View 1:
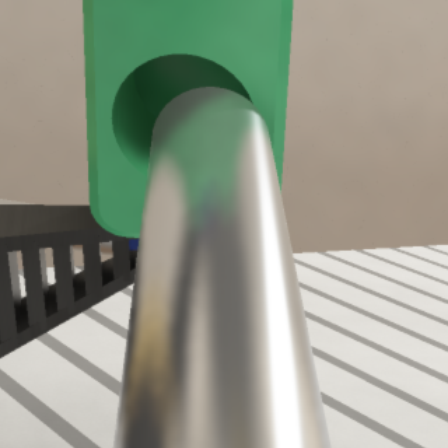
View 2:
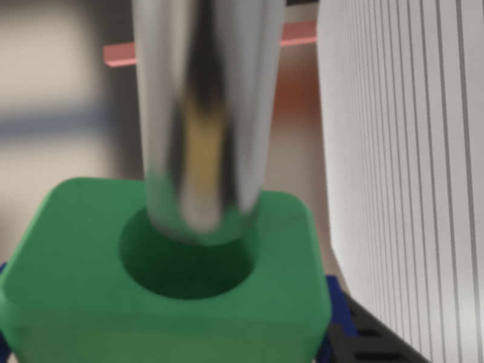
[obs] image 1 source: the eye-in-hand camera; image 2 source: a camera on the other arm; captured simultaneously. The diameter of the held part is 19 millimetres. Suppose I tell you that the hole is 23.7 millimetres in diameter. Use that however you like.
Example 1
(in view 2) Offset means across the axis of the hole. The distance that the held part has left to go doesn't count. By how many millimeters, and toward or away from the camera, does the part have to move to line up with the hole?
4.4 mm toward the camera.
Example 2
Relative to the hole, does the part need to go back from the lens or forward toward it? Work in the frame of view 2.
Forward toward the lens, 4.4 mm.
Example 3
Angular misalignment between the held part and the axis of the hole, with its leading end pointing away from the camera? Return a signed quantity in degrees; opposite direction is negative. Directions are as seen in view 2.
-4
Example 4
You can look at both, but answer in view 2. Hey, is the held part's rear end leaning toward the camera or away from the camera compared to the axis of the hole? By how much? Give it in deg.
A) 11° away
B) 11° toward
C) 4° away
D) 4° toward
C
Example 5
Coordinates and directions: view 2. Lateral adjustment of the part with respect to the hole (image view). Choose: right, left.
Left
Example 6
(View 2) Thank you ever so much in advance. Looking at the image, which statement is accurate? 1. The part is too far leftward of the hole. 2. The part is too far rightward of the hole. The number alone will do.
2
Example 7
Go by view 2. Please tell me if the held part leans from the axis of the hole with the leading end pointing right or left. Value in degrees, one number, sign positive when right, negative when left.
1
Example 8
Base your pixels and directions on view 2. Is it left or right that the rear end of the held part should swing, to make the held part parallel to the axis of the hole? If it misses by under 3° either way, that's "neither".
neither
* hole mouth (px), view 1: (185, 123)
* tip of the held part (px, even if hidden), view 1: (211, 139)
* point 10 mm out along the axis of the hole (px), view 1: (179, 145)
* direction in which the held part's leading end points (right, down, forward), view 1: [-0.19, -0.44, 0.88]
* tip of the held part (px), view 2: (203, 215)
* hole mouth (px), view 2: (191, 240)
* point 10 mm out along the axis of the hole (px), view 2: (192, 196)
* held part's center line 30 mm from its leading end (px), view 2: (208, 41)
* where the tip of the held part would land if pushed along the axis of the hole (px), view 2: (203, 222)
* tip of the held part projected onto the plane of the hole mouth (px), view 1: (212, 135)
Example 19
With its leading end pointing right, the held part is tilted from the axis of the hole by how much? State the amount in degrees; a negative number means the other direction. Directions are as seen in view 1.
-4
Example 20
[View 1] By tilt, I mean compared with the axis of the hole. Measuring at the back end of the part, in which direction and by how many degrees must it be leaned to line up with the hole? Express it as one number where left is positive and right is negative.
+4°
